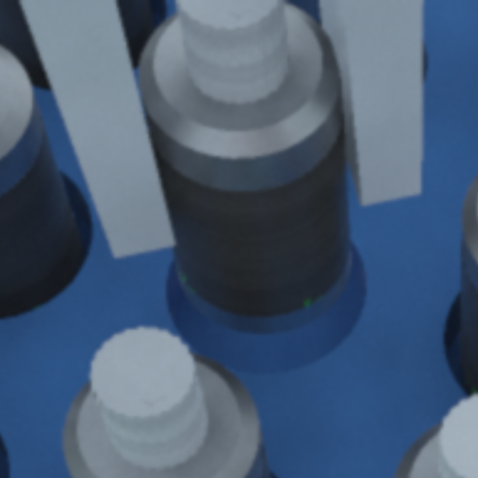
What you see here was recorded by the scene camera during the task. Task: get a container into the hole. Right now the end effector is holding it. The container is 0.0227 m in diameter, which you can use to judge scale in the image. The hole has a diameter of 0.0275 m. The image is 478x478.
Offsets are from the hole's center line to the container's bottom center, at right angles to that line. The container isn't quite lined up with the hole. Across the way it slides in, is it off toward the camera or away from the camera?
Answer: toward
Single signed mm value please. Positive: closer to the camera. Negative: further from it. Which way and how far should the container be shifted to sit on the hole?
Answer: -4.3
